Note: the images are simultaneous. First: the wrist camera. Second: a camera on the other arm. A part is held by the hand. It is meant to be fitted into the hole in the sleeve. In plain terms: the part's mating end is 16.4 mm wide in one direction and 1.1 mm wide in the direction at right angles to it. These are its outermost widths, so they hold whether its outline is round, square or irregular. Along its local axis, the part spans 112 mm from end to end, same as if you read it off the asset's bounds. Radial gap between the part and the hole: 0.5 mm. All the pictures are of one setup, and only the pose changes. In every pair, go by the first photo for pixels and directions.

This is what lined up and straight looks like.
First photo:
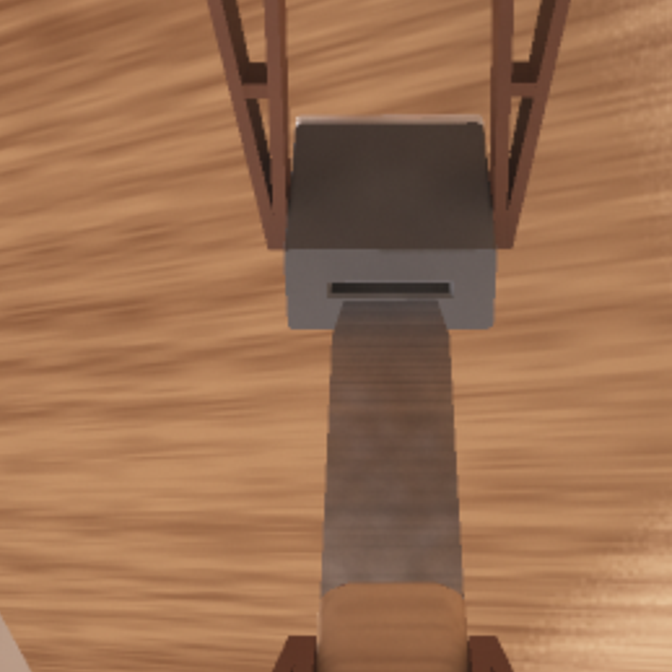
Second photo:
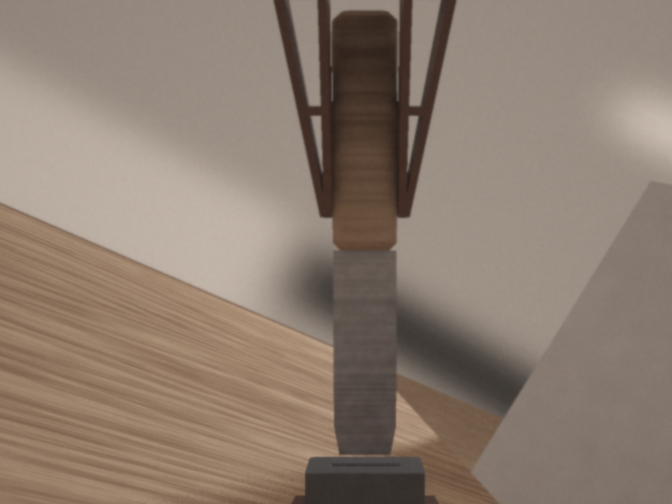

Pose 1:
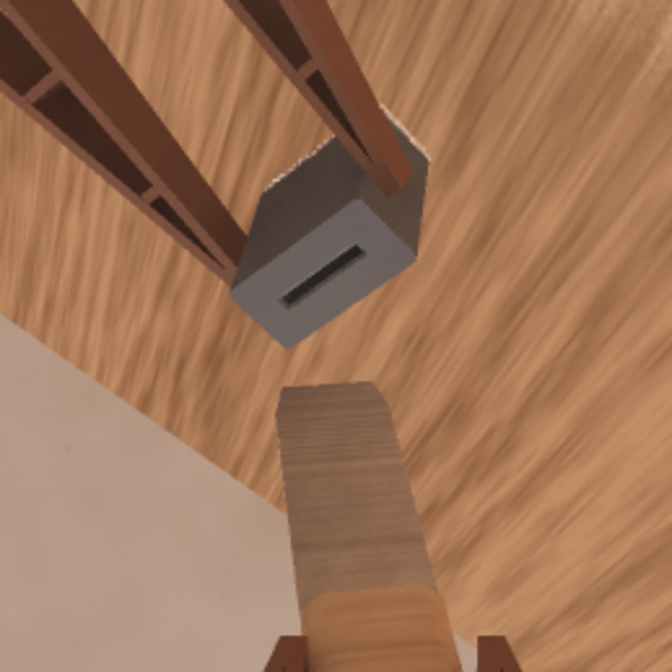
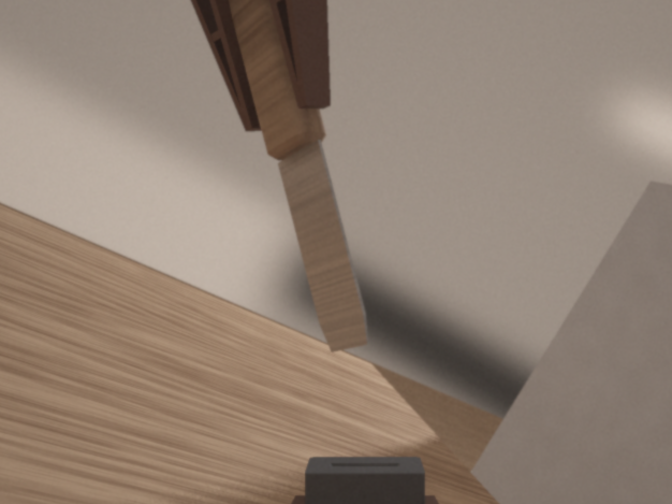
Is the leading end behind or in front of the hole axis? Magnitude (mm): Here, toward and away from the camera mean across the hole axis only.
1.7 mm in front
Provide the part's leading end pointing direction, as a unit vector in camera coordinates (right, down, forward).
[-0.12, -0.39, 0.91]

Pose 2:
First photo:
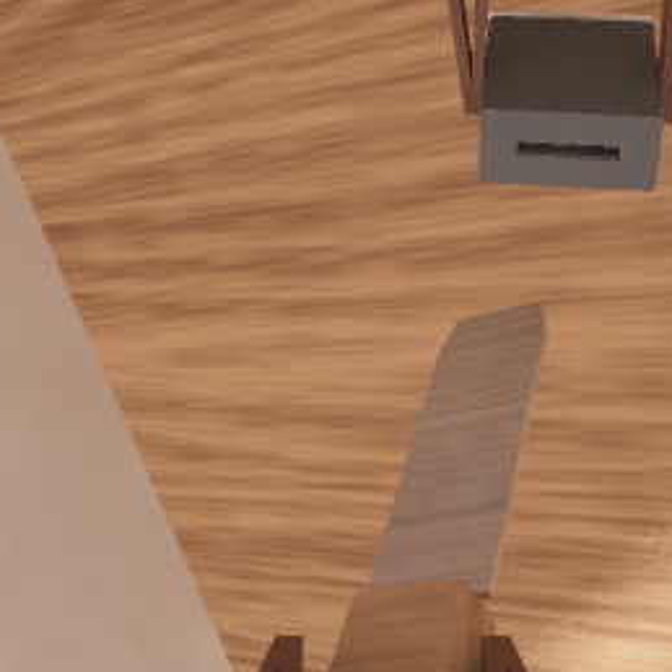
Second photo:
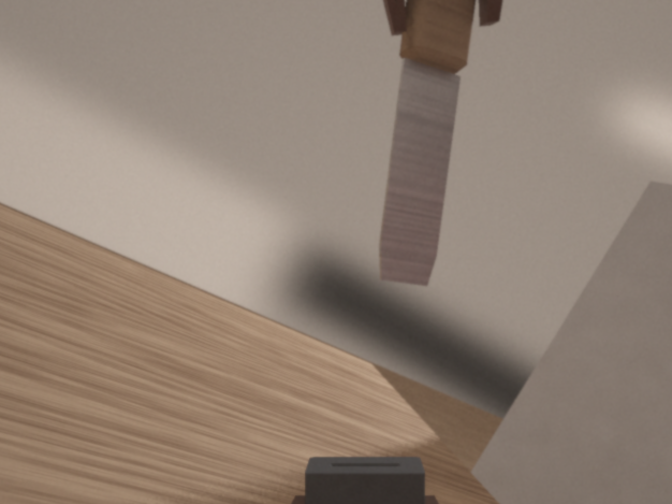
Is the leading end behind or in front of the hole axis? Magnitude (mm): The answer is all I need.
3.6 mm in front
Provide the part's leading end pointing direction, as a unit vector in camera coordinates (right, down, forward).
[0.23, -0.58, 0.78]

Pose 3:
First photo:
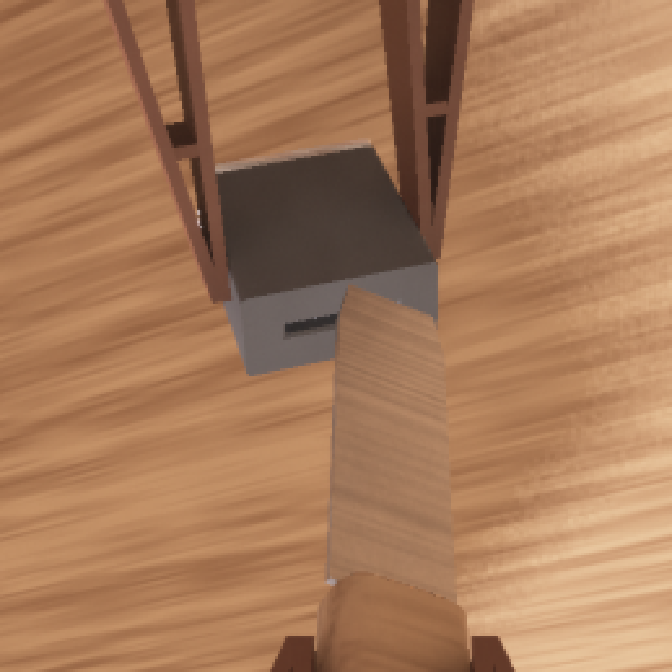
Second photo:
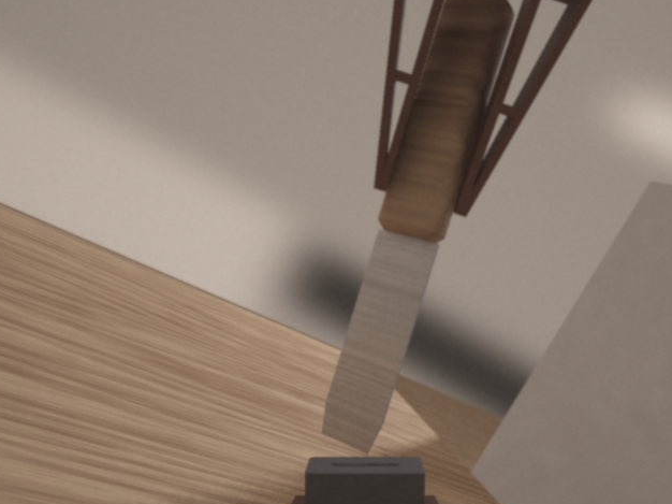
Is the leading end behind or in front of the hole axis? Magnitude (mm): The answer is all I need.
6.4 mm in front
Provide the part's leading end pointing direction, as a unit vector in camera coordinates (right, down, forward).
[0.01, -0.60, 0.80]
